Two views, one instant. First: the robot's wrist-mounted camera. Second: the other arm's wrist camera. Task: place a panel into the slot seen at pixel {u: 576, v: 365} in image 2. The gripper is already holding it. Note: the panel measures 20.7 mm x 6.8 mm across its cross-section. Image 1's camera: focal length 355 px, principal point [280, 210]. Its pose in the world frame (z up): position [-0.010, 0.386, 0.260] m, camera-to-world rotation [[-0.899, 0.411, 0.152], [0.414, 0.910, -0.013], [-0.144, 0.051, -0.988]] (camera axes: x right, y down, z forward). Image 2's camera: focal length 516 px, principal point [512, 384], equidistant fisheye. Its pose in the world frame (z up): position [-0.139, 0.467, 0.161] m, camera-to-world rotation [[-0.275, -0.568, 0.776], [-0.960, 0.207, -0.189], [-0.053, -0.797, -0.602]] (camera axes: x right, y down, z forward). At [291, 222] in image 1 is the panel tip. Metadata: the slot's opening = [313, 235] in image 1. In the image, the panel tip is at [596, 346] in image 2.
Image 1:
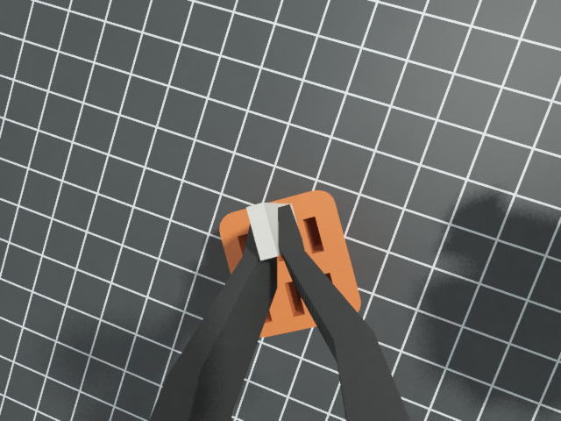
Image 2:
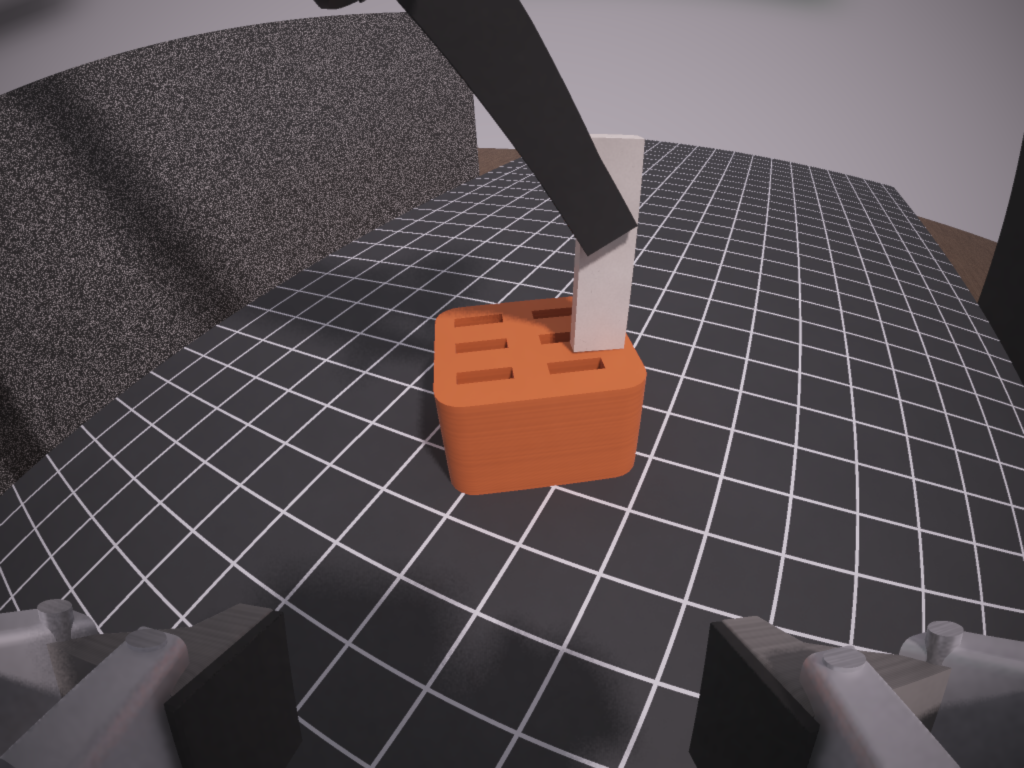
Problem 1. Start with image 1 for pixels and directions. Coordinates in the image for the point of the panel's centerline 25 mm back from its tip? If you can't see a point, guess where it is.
[284, 224]
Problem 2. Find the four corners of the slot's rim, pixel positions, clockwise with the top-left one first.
[302, 219], [315, 216], [324, 250], [312, 253]
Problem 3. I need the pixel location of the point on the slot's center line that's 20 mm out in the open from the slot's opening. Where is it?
[311, 239]
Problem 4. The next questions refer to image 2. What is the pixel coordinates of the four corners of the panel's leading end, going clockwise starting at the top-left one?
[570, 343], [618, 340], [623, 348], [573, 352]
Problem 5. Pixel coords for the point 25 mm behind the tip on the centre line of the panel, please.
[601, 290]
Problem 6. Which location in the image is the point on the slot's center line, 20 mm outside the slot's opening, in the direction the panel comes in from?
[576, 320]
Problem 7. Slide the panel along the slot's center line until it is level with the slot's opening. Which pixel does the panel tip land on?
[596, 347]
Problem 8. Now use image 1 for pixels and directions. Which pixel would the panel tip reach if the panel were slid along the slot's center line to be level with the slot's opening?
[291, 222]
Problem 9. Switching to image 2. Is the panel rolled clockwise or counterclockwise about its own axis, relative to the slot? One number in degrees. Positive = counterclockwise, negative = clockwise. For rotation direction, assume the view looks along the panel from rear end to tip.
1
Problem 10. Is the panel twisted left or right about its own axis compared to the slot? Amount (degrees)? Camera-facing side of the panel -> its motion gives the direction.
right, 1 degree
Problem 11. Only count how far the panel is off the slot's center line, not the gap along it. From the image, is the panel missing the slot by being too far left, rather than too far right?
No
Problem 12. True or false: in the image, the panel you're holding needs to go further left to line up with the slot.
True
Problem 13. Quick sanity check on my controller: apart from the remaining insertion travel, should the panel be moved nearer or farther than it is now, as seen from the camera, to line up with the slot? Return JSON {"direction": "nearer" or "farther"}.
{"direction": "nearer"}
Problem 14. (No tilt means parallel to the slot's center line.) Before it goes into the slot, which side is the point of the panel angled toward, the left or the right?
It's angled toward the left.
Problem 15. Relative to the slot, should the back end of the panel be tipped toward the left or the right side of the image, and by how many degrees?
Toward the left side, 2 degrees
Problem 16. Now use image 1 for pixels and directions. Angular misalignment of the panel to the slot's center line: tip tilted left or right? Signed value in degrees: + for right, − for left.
1
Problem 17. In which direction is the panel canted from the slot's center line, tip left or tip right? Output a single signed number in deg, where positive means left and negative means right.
-1
